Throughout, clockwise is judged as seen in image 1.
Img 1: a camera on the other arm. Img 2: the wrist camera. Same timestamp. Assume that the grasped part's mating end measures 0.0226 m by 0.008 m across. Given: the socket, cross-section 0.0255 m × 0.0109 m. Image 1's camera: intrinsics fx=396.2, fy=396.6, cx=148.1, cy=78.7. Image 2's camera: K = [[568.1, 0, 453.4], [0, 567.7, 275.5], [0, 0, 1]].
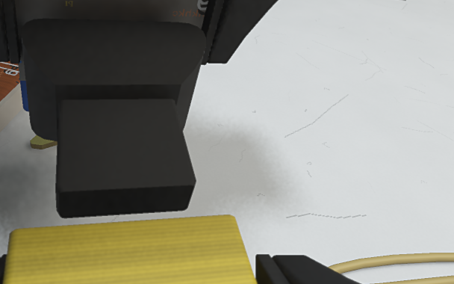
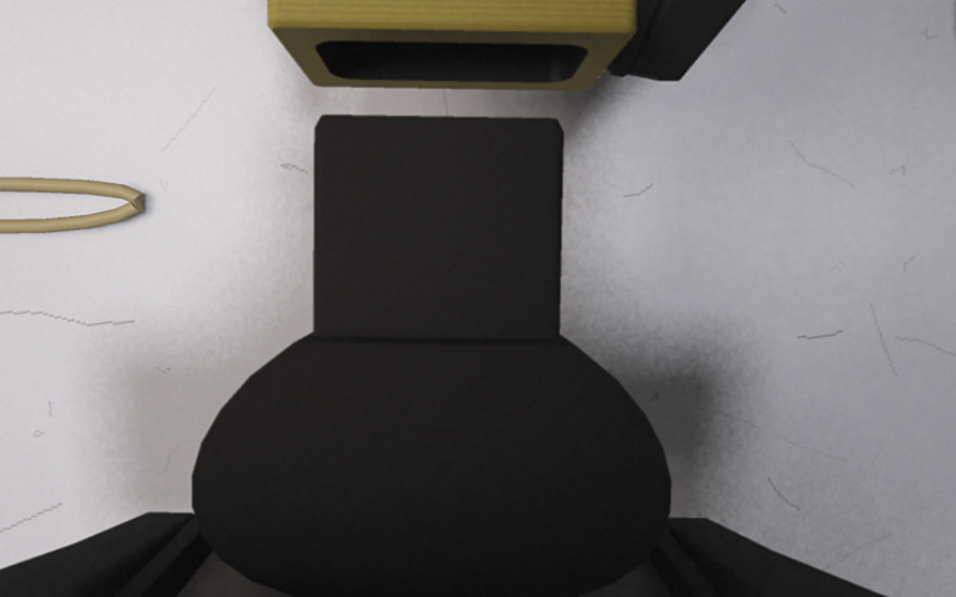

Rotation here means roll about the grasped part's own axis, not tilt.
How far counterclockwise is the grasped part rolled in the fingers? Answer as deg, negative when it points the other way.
0
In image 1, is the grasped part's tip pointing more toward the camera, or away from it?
Toward
